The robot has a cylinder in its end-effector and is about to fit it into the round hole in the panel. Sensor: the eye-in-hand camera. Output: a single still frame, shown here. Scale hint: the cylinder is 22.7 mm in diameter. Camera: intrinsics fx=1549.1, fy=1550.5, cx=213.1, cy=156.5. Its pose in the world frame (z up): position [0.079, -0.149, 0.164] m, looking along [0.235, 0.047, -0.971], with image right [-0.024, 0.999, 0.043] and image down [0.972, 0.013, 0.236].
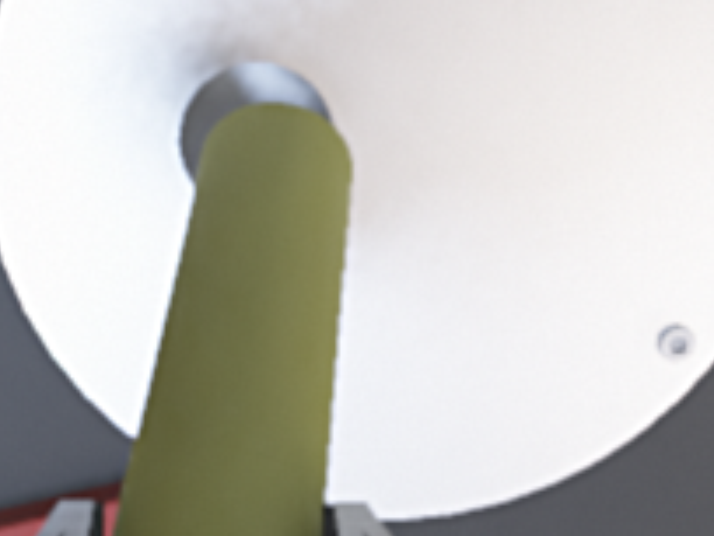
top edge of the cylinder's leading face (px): x=275, y=101
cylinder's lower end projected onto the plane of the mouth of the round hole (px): x=270, y=148
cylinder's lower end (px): x=276, y=167
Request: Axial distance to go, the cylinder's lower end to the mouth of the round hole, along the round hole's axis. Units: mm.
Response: Unclear from nearly end-on: roughly 0 to 23 mm. A look from the side would help.
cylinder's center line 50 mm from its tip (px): x=241, y=390
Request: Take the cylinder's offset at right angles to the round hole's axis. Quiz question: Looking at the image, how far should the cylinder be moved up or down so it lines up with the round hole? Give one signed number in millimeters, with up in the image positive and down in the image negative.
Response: +1.2 mm
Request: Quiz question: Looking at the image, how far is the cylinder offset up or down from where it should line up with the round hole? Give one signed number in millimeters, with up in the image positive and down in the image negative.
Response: -1.2 mm
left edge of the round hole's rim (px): x=177, y=141
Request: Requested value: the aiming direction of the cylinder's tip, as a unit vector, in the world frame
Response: [-0.32, 0.15, -0.93]
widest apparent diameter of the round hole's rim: 158 px
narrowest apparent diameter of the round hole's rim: 153 px
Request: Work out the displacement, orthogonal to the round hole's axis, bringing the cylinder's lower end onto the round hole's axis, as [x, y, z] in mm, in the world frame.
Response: [-1.2, -2.2, 0.0]
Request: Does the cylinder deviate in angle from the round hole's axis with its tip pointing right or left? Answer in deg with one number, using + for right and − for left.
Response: 9
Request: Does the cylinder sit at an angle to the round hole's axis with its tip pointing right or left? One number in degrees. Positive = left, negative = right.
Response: -9
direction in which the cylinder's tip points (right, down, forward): [0.12, -0.53, 0.84]
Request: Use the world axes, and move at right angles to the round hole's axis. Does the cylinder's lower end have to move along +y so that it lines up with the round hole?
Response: no
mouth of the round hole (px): x=256, y=140
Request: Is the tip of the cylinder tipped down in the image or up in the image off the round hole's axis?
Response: up
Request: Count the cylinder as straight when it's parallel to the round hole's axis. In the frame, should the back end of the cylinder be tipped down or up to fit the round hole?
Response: up
